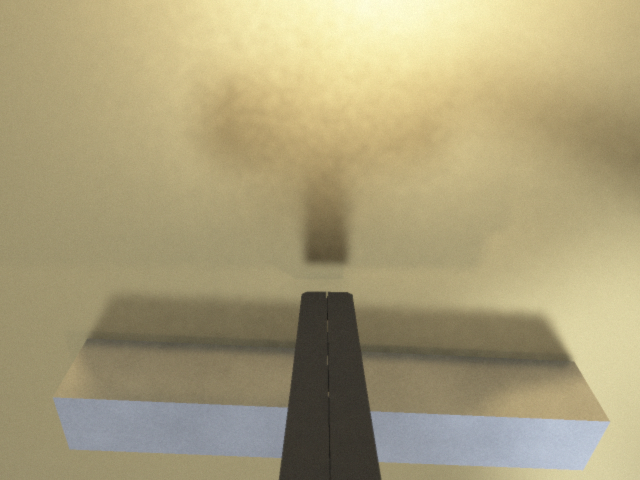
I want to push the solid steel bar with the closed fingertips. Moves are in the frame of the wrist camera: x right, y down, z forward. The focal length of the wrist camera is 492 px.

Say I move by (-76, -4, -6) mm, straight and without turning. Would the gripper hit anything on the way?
No.

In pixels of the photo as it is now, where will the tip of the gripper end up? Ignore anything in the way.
(32, 285)
